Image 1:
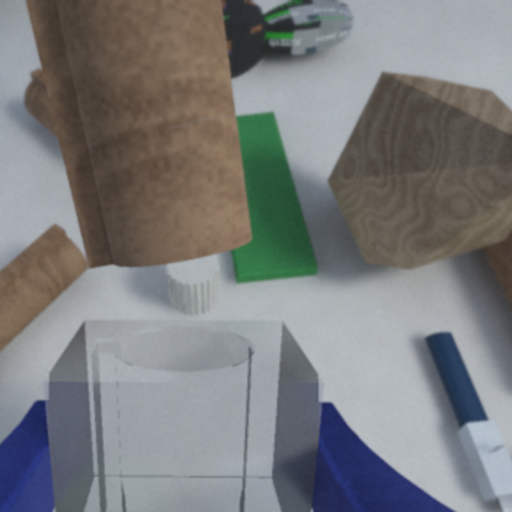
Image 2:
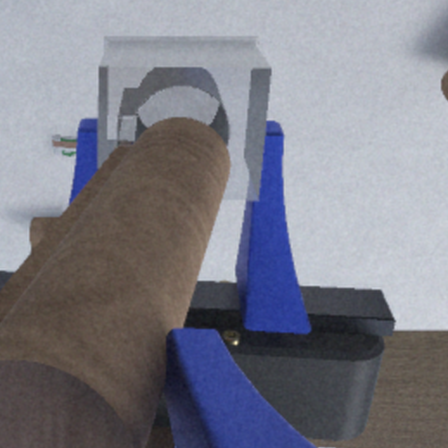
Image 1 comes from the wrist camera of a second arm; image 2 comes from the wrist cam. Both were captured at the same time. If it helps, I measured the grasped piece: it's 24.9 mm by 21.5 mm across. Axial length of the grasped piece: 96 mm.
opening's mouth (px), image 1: [183, 345]
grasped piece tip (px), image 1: [181, 249]
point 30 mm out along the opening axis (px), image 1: [183, 154]
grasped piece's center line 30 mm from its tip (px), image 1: [143, 28]
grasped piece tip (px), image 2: [180, 164]
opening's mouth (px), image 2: [179, 134]
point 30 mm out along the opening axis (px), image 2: [183, 176]
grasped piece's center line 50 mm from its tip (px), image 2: [130, 262]
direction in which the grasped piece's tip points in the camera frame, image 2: [0.33, -0.38, 0.87]
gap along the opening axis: 16.2 mm
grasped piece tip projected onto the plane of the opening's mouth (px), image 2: [178, 143]
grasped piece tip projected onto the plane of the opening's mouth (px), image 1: [181, 350]
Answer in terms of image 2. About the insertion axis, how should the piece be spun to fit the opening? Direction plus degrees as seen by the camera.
CCW 2°
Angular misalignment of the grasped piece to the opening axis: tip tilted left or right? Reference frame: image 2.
right
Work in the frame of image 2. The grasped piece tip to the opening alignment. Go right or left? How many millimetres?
right, 0.5 mm
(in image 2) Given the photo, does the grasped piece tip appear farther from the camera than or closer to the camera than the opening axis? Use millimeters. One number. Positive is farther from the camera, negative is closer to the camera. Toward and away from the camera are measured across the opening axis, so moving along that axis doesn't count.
2.1
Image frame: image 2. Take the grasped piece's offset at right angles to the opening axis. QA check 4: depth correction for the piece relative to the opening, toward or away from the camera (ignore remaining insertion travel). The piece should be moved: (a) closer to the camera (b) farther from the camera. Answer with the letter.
a
